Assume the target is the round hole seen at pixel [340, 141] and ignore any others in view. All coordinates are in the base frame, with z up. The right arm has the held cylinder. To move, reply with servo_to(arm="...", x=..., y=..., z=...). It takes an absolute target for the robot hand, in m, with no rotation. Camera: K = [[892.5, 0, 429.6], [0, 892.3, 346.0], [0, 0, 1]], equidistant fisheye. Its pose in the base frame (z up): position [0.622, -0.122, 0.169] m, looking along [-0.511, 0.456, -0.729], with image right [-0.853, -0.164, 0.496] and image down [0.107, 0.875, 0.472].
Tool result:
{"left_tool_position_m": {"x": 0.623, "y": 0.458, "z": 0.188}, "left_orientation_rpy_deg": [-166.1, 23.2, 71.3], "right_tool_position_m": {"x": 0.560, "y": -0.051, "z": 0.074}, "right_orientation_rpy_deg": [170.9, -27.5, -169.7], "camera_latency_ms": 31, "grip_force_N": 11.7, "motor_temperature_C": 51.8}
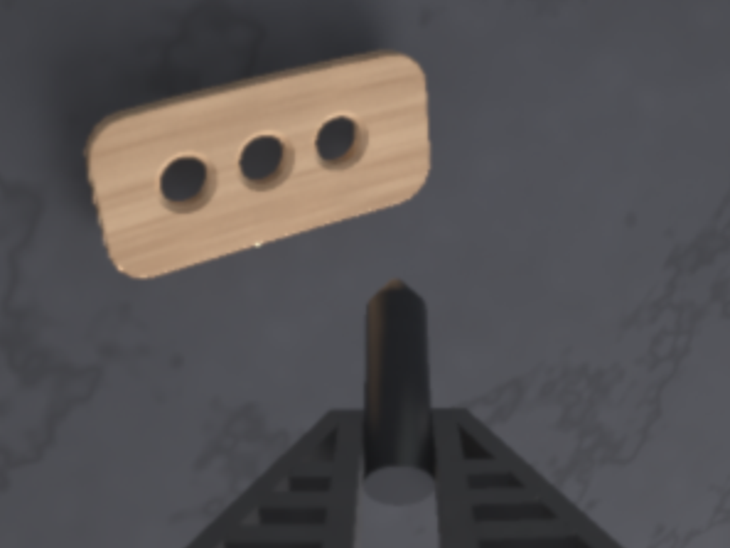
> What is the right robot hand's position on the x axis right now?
0.560 m
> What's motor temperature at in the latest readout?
51.8 C
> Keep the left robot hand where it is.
servo_to(arm="left", x=0.623, y=0.458, z=0.188)
